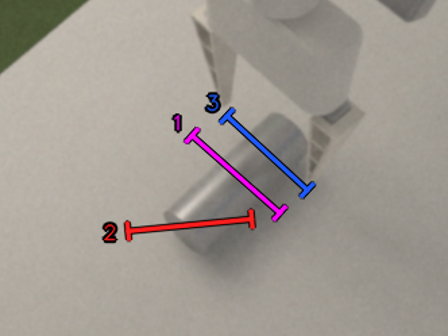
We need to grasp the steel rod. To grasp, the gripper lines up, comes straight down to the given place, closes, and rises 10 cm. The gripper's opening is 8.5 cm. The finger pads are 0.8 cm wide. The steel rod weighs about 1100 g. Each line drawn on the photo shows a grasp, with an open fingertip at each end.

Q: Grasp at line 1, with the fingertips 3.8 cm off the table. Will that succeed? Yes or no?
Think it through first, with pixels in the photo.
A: Open fingertips: [192, 135] and [279, 212]
Way in: clear.
The fingers overlap it by 0.3 cm from their tips.
They meet a corner or a slope.
That's too steep for friction to hold.
Answer: No
